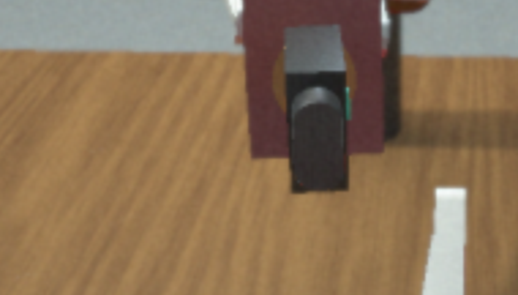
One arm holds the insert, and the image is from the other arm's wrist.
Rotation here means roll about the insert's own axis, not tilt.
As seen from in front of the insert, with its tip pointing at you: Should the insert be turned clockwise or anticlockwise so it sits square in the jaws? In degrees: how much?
8 degrees clockwise
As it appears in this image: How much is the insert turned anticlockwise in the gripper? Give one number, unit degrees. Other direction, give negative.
8
